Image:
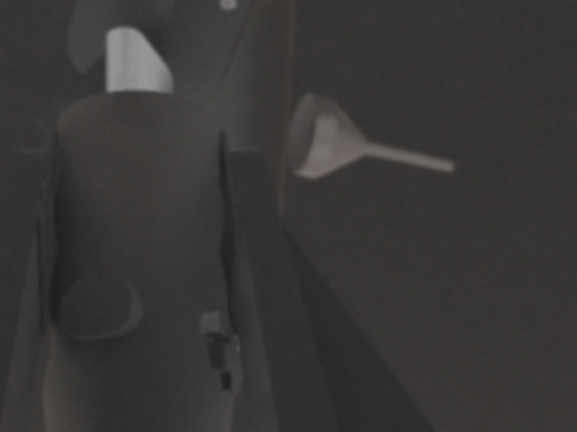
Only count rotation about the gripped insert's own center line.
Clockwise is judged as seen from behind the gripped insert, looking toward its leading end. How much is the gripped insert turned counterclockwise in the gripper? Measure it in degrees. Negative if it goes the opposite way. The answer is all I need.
23

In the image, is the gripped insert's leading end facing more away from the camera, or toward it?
Away

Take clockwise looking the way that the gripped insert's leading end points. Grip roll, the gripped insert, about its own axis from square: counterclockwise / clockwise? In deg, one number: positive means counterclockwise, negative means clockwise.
23
